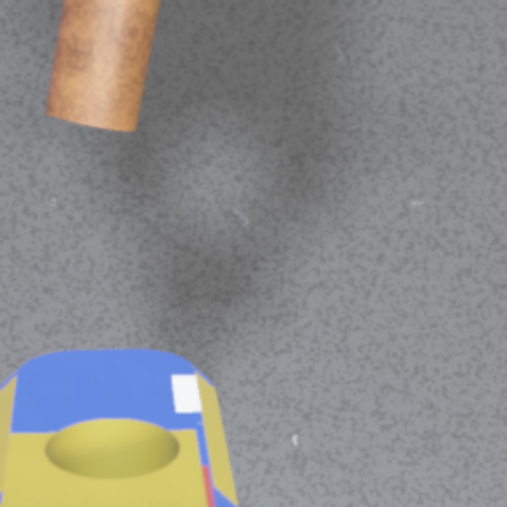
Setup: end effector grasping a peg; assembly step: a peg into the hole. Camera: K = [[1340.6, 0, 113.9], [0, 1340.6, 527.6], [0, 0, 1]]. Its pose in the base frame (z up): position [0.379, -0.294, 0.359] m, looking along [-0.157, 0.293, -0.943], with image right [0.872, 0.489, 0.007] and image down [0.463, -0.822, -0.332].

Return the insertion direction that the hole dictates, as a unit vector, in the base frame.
[0.34, -0.56, -0.76]

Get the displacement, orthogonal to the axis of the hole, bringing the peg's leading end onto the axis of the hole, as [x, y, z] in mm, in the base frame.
[15.1, -23.0, 23.6]

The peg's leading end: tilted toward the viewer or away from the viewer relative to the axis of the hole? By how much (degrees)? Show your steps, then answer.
If it were straight, the peg would be seen about 77° from end-on
It's seen about 85° from end-on
Its rear end leans 85 - 77 = 8° away from the viewer, so its leading end points toward the viewer
Answer: 8 degrees toward

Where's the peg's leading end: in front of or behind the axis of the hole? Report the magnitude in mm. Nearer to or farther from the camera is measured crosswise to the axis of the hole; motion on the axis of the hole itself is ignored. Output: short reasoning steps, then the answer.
Leading end at (90, 121), hole at (112, 447)
Gap along the axis ≈ 20.9 mm
Pushed straight in, it lands at (95, 306)
Its miss has a component of 139.7 px away from the viewer
Scale that way ≈ 3.86 px/mm
Offset = 139.7 / 3.86 = 36.2 mm
Answer: 36.2 mm behind

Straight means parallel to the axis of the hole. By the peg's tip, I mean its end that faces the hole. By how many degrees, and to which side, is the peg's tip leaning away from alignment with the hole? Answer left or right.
12 degrees, left

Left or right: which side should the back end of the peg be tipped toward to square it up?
Left

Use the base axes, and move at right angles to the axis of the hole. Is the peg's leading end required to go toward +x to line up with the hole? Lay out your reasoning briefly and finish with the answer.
Move to the right ≈ 1.5 mm, along [0.86, 0.51, 0.01]
Move away from the viewer ≈ -36.2 mm, along [-0.38, 0.66, -0.65]
x: 1.5 × 0.86 + -36.2 × -0.38 = 15.0 mm
Answer: yes

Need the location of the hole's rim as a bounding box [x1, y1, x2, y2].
[45, 418, 179, 479]

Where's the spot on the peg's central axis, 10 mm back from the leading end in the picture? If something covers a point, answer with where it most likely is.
(108, 23)

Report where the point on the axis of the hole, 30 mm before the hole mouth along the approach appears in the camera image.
(106, 111)

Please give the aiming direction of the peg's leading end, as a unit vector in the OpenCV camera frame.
[-0.19, 0.91, 0.37]
